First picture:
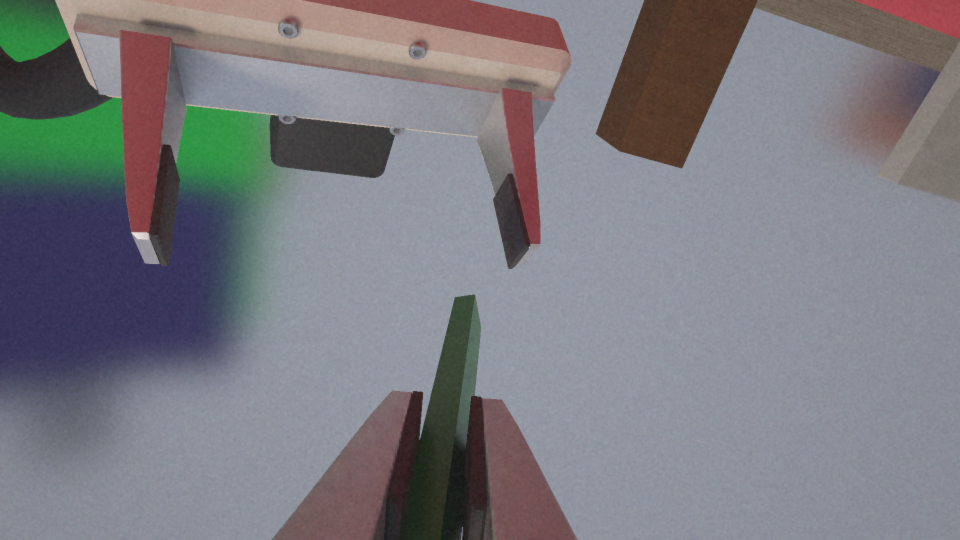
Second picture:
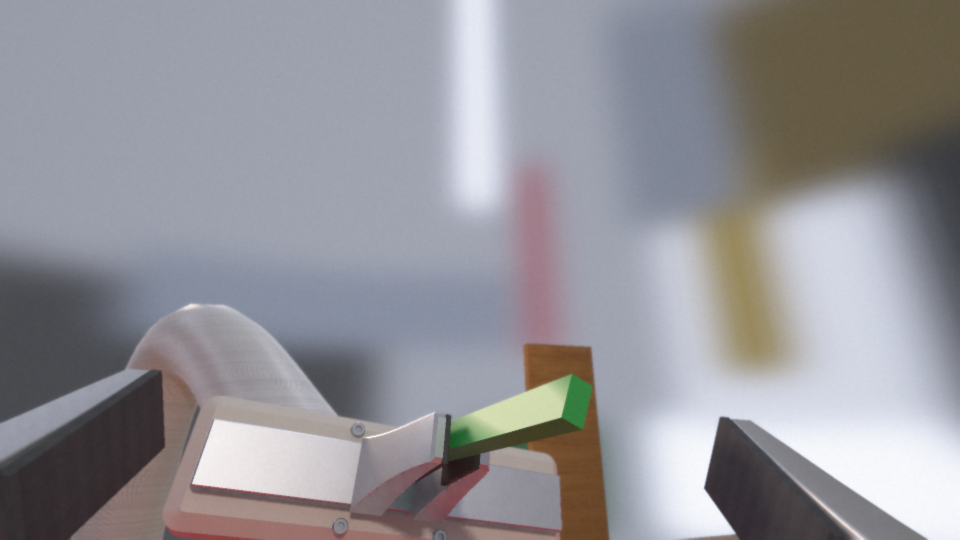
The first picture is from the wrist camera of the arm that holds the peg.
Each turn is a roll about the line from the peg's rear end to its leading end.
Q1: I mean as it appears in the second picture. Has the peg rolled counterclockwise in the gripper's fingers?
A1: no

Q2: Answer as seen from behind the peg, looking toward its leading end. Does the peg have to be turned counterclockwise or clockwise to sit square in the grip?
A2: clockwise

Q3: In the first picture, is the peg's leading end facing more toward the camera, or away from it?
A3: away

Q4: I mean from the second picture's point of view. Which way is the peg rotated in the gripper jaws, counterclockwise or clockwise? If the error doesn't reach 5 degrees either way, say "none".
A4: clockwise
